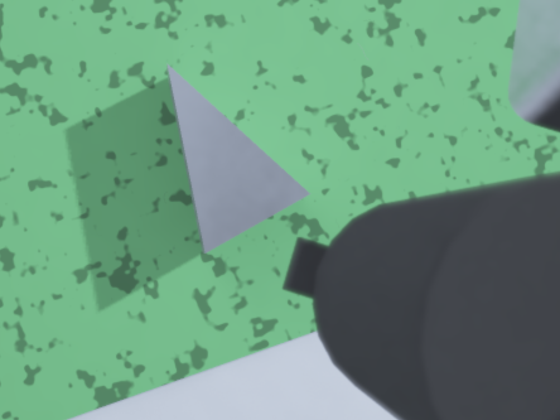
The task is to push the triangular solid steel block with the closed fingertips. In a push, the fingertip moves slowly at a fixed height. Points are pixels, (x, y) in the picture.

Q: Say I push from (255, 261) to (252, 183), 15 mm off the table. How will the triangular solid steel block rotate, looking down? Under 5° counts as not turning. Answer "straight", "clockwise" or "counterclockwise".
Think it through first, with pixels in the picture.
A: In the picture, it goes mostly up.
The center of mass is at (225, 172).
The push's line passes right of the center of mass.
Pushing up, right of the center of mass, turns it counterclockwise.
Answer: counterclockwise
